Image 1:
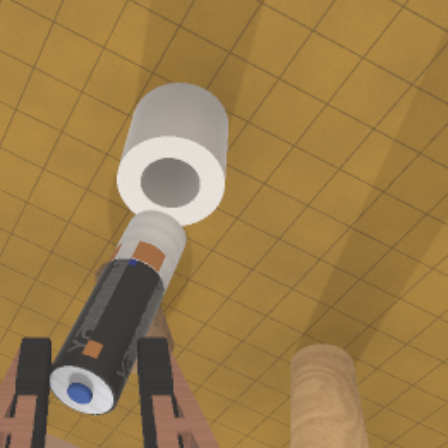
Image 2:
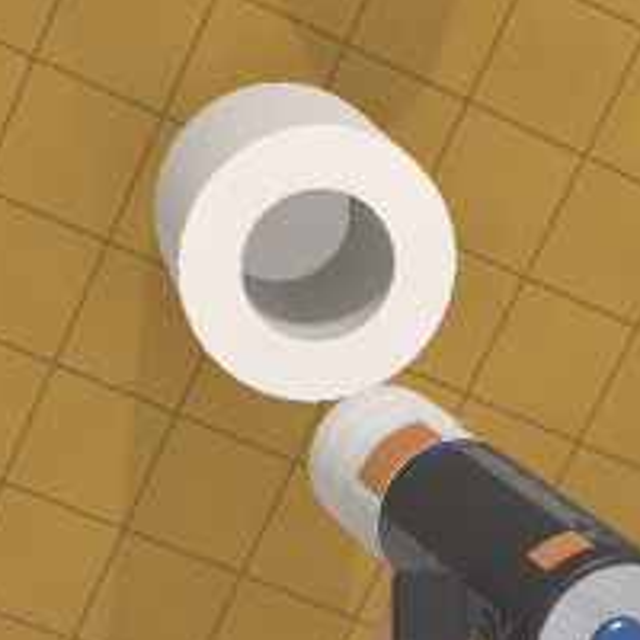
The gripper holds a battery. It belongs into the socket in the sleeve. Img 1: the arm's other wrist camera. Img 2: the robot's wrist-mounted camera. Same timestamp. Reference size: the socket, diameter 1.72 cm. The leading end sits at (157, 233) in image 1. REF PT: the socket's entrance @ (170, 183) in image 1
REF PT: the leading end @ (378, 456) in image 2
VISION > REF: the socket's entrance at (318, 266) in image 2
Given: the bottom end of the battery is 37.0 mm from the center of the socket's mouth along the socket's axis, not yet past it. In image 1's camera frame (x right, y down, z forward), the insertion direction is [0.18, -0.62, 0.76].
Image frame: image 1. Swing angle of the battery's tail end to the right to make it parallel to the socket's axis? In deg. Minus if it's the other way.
10
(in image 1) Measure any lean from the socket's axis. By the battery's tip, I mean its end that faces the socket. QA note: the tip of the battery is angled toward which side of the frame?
Right
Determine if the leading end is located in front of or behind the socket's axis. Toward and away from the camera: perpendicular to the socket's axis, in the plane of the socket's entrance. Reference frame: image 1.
in front
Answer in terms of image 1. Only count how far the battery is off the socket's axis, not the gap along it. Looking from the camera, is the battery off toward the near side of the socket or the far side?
Near side
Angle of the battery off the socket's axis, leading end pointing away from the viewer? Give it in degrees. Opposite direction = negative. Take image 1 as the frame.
-1
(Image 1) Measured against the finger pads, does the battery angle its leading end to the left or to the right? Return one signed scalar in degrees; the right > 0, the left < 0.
21
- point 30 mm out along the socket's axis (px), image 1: (159, 248)
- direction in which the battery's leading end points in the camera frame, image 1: [0.35, -0.60, 0.72]
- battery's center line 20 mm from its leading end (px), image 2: (459, 521)
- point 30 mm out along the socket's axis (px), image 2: (365, 334)
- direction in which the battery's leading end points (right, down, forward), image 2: [-0.32, -0.32, 0.89]
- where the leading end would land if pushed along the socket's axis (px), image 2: (319, 356)
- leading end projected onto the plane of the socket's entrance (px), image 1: (171, 152)
